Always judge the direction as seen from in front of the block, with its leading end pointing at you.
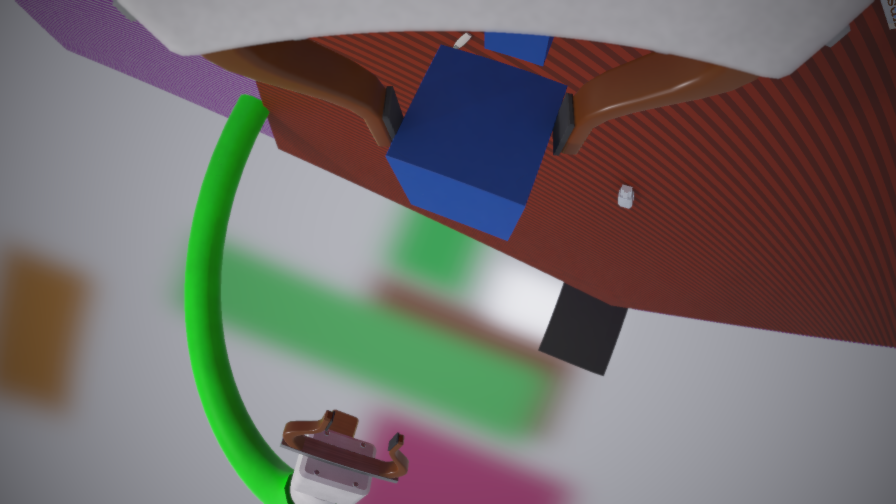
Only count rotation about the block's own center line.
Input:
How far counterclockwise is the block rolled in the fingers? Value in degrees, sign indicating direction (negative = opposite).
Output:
18.7

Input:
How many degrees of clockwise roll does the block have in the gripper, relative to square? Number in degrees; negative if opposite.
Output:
-18.7
